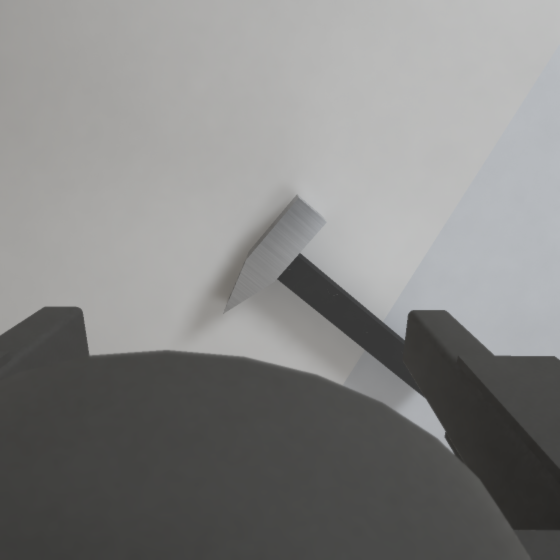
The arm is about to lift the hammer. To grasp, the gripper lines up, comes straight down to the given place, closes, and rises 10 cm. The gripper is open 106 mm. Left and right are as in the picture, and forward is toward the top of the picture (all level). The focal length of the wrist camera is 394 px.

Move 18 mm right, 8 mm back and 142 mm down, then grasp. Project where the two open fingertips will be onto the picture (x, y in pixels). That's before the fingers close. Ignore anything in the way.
(211, 254) and (365, 255)

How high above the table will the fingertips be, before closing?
5 mm

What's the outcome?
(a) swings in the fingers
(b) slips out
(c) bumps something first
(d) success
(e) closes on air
d

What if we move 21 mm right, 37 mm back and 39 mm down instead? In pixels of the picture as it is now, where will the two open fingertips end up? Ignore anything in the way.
(185, 370) and (417, 372)

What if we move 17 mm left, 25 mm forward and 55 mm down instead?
(97, 228) and (334, 231)

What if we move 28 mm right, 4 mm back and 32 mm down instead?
(191, 307) and (447, 310)

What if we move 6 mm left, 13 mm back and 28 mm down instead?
(109, 333) and (367, 335)
